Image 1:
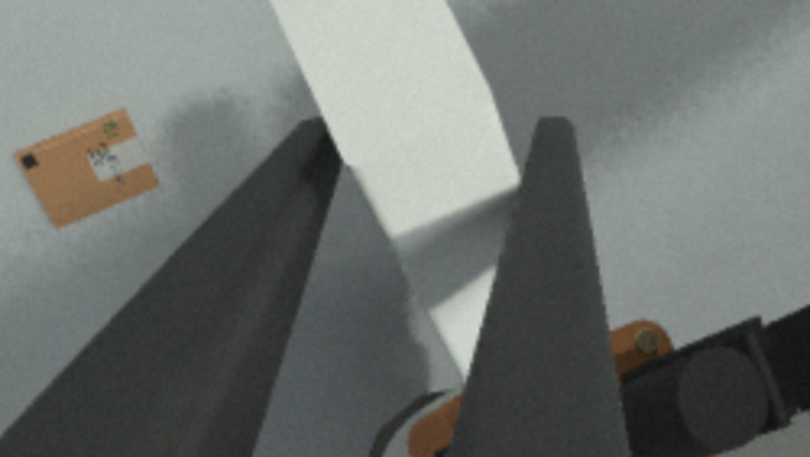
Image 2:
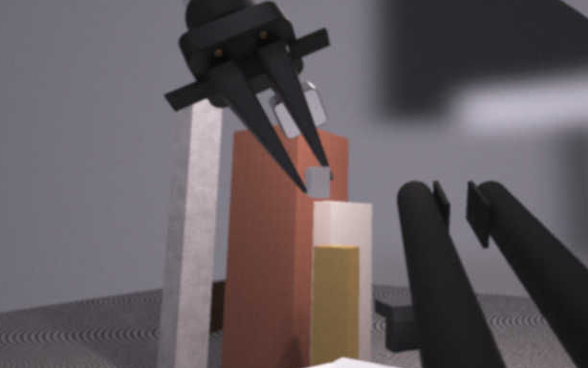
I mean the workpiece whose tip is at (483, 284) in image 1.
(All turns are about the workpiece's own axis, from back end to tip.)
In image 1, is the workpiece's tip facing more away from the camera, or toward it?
away
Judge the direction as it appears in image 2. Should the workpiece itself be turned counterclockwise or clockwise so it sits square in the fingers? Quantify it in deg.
29 deg counterclockwise
